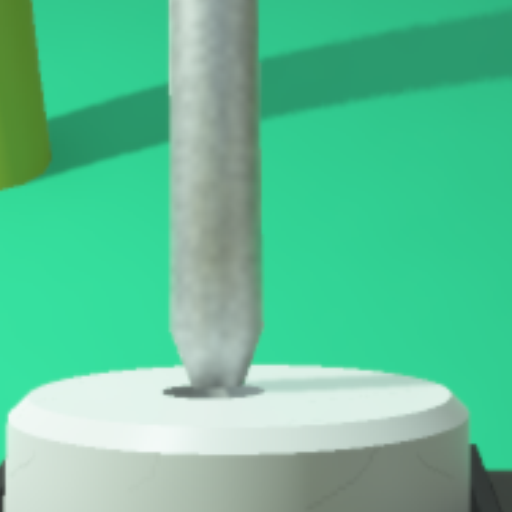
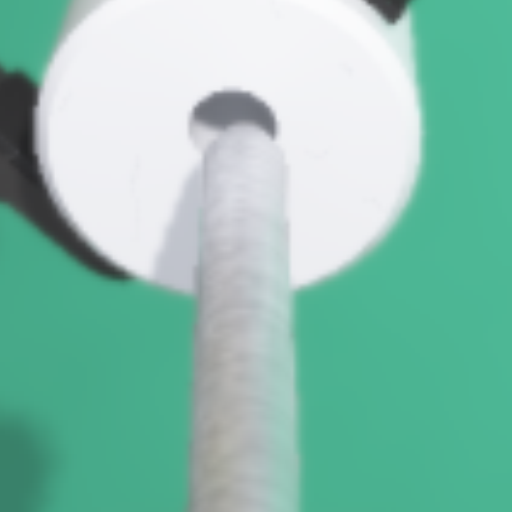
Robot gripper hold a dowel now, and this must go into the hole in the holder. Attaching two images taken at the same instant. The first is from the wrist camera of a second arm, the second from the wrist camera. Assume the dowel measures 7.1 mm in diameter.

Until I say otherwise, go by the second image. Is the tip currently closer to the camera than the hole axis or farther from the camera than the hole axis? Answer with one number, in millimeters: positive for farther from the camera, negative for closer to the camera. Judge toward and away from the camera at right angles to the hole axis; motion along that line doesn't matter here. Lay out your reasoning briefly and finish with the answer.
The second image: tip at (243, 140), hole at (232, 128)
The first image: tip at (217, 385), hole at (213, 391)
Let g be the gap along the axis, d the offset away from the second image's camera, and s the offset to the right in the second image
s ≈ 1.0 mm
In the second image it looks 0.9 mm out along the axis: 0.49 g + 0.87 d - 0.01 s = 0.9
In the first image it looks 0.4 mm out along the axis: 0.99 g + 0.07 d + 0.13 s = 0.4
Solving: g = 0.2 mm, d = 0.9 mm
=> 0.9
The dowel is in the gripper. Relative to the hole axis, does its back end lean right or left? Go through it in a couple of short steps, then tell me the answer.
Tip at (243, 140)
30 mm back along its center line: (243, 353)
If it were straight, that would be at (224, 353)
The difference has a component of 19.4 px right
At about 14.27 px/mm, that's 19.4 / 14.27 = 1.4 mm
Its back end leans asin(1.4 / 30) = 3° that way, so its tip points left
=> Right
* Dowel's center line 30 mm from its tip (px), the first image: (214, 1)
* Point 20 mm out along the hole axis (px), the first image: (218, 124)
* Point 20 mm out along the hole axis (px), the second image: (219, 259)
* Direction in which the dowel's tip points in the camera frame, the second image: [0.00, -0.70, 0.72]
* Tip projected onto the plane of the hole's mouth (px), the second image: (243, 138)
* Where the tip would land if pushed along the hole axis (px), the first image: (217, 388)
